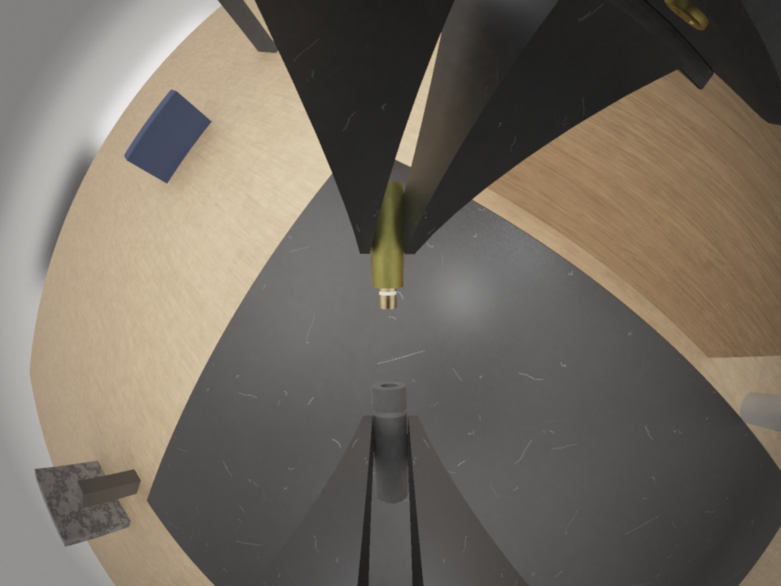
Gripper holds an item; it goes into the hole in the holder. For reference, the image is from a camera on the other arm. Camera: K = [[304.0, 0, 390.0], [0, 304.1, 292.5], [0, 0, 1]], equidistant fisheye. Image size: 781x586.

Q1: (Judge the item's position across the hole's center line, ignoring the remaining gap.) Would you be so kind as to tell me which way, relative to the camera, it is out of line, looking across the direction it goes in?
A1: Toward the camera
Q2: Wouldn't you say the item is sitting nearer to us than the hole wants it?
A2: Yes
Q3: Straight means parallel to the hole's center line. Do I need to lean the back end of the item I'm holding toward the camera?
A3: No.
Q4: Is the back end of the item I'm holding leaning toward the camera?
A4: Yes.
